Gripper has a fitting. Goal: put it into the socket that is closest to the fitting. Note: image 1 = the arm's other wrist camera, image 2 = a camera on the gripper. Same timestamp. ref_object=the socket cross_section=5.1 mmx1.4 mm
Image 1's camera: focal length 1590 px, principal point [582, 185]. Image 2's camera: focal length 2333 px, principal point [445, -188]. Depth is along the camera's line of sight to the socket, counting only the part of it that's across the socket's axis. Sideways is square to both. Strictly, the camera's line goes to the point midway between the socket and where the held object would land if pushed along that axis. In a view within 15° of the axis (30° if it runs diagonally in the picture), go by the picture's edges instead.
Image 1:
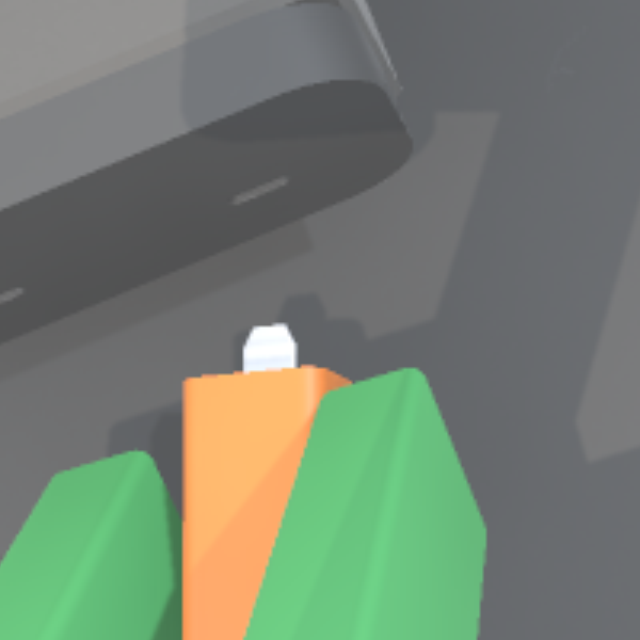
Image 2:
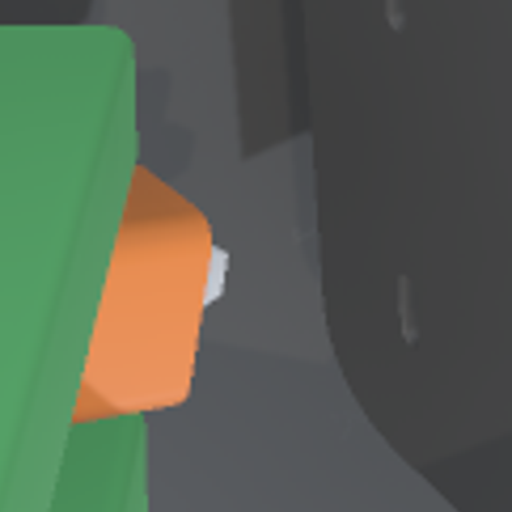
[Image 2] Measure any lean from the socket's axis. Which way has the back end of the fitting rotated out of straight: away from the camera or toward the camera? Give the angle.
Toward the camera, 13°
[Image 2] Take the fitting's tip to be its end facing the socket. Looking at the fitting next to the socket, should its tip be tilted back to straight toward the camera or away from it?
Its tip should be tilted back toward the camera.
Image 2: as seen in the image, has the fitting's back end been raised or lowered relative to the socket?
it's been raised.
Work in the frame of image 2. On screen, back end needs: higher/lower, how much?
Lower, 14°
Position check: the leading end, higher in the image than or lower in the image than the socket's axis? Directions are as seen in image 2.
Higher
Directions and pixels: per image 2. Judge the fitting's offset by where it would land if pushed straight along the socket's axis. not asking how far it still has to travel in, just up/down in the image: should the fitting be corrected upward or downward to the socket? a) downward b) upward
a
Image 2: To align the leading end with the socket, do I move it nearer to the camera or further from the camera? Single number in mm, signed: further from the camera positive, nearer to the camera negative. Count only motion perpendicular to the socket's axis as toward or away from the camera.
-1
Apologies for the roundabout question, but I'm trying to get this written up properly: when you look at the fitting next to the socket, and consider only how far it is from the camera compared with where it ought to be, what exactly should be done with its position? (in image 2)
Move it closer to the camera
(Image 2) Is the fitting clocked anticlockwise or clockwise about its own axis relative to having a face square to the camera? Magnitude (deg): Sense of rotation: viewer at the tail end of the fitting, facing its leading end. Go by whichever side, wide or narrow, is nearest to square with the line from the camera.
30° clockwise
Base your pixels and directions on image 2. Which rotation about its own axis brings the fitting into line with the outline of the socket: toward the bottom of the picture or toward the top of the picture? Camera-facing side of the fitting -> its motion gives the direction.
Down
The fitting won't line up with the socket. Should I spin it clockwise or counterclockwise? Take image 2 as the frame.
Spin it 6° clockwise.
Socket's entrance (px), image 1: [258, 191]
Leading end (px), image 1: [269, 326]
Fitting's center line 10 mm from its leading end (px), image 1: [270, 447]
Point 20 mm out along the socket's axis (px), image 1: [341, 416]
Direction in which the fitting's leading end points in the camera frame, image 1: [-0.06, -0.96, 0.29]
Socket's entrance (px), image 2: [408, 311]
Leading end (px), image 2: [222, 273]
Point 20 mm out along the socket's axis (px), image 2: [118, 462]
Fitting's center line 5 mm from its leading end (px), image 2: [149, 284]
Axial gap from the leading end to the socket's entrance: 9 mm
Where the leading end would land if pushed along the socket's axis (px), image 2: [349, 211]
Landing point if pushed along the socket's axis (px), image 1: [234, 229]
